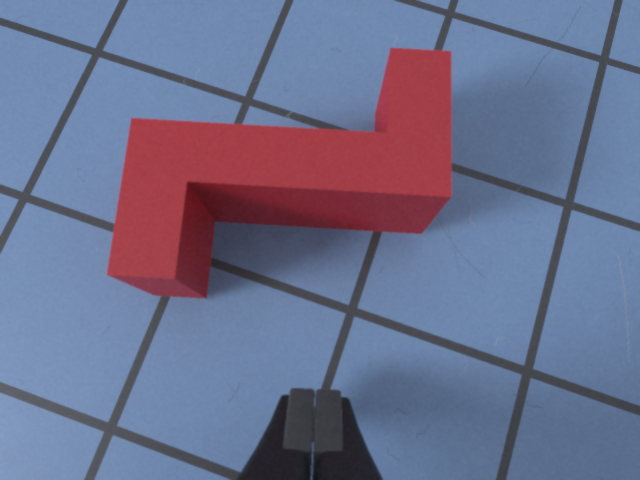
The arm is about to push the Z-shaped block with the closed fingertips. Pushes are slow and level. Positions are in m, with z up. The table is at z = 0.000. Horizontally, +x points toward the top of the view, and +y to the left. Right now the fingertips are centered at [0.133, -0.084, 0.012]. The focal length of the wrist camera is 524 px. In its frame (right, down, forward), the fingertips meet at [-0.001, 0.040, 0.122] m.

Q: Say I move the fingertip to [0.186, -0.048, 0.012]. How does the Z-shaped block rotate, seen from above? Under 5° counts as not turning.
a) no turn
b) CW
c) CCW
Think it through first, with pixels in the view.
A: The push goes from [314, 411] to [175, 194].
In the view, it goes mostly up.
The center of mass is at [291, 182]. Projected to the push's height, it's at [292, 188].
The push's line passes left of the center of mass.
Pushing up, left of the center of mass, turns it clockwise.
Answer: b

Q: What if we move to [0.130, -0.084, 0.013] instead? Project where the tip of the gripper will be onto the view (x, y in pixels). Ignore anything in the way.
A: [314, 423]

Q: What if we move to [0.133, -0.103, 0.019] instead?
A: [401, 414]

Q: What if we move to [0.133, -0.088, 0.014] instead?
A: [331, 412]
